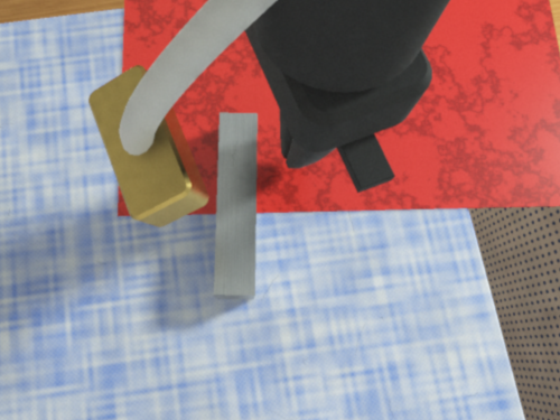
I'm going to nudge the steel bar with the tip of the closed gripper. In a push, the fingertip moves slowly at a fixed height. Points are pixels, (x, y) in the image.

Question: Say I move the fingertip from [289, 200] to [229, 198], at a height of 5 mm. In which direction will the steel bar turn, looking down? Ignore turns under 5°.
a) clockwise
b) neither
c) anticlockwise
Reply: c
